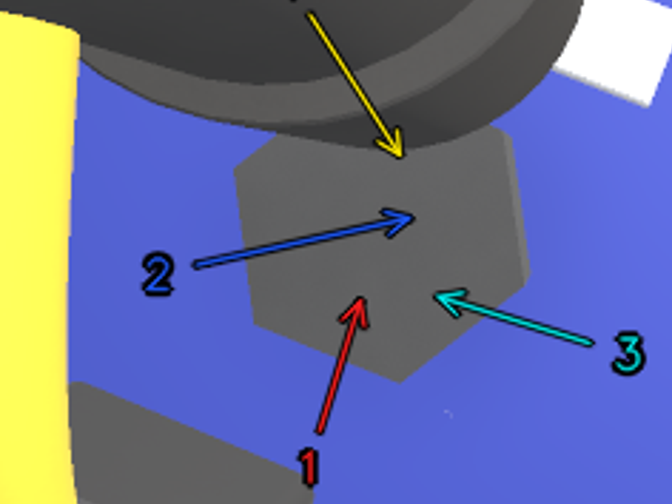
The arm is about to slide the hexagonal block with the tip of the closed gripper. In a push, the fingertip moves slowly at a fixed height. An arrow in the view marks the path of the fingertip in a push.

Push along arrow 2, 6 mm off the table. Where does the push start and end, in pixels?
From [196, 265] to [409, 218]

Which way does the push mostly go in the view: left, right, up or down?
right

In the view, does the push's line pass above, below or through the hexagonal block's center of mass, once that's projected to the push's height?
Through it

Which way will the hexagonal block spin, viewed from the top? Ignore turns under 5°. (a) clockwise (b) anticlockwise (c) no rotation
c
